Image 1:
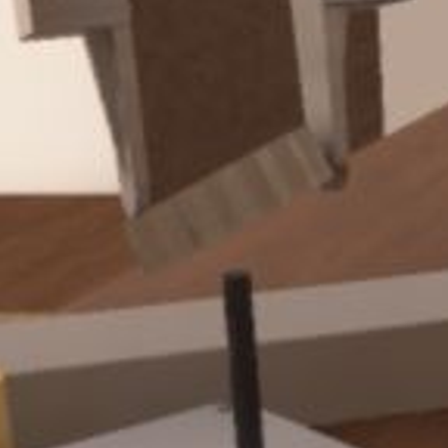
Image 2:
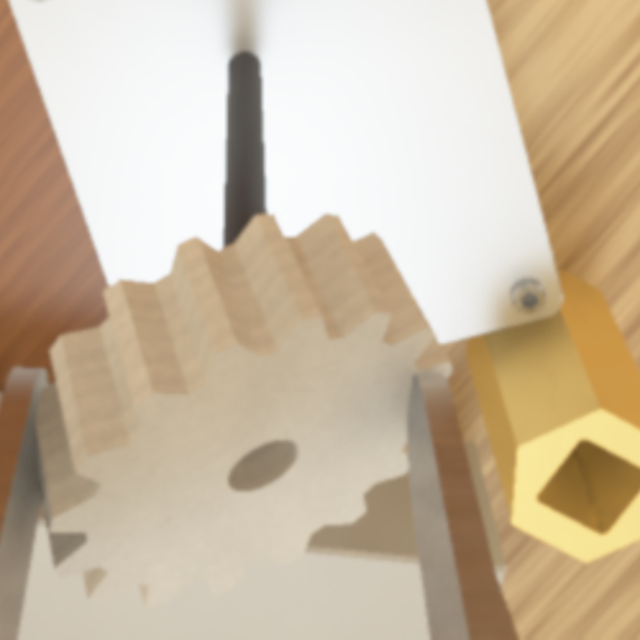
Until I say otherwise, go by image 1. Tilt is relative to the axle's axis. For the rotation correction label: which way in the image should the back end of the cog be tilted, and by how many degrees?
Right, 24°
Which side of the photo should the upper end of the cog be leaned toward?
The right.
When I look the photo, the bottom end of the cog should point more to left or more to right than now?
left
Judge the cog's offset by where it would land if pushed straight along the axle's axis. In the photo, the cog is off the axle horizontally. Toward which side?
The right side
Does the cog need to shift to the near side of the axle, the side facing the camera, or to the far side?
near
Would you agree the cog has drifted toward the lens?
No
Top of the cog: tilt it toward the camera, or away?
Toward
